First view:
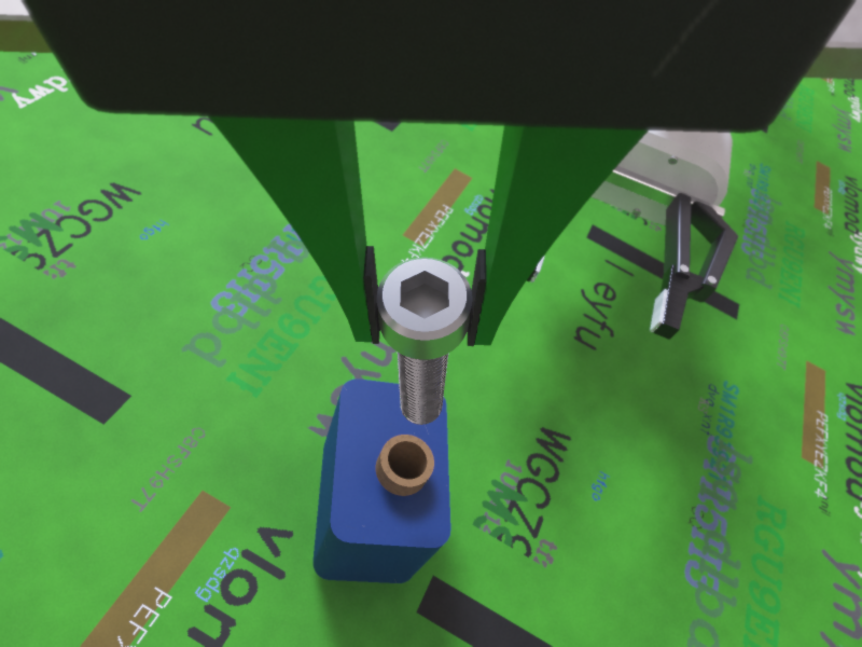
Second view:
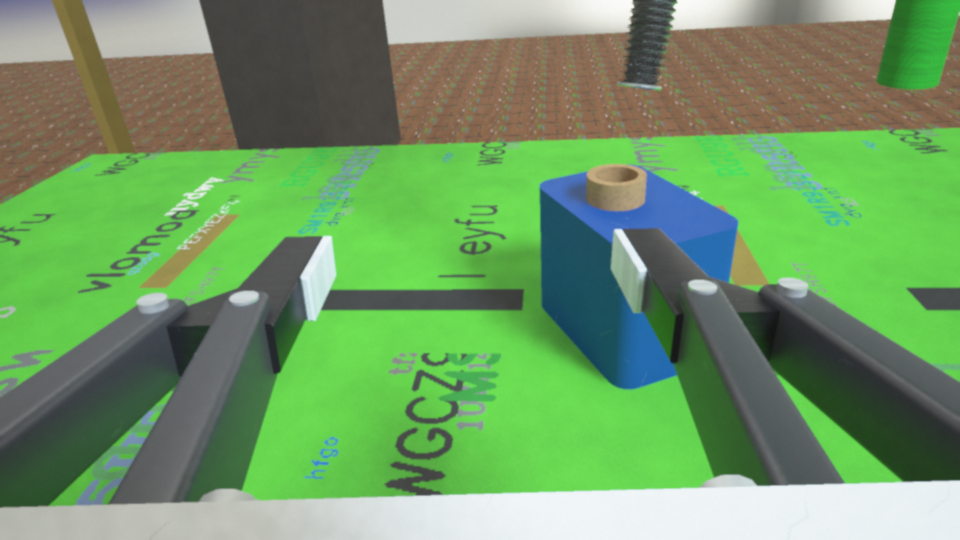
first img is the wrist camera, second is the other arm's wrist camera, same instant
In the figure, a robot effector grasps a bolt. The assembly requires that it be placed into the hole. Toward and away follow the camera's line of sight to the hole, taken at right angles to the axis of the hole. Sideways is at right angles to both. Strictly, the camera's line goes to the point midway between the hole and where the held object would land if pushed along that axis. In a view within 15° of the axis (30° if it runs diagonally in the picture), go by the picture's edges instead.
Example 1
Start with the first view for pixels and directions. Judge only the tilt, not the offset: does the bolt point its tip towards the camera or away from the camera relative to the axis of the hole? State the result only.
Away
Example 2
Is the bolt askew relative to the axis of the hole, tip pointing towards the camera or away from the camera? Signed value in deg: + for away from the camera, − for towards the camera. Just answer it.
14
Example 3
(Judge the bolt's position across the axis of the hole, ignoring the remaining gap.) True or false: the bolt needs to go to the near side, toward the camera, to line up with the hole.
True
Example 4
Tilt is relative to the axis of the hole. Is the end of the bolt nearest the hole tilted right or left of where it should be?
right
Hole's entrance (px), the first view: [407, 459]
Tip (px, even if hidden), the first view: [421, 405]
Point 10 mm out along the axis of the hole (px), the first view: [413, 450]
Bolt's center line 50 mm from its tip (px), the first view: [423, 347]
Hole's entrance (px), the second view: [616, 174]
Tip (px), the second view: [638, 88]
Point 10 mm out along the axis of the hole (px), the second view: [617, 149]
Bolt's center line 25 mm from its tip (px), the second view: [652, 11]
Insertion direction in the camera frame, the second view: [0.06, 0.87, 0.50]
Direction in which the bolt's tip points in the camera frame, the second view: [-0.11, 0.95, 0.30]
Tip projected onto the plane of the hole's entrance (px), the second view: [633, 178]
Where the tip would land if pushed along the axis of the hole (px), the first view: [401, 443]
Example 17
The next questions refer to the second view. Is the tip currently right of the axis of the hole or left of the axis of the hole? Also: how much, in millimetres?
Right, 6 mm
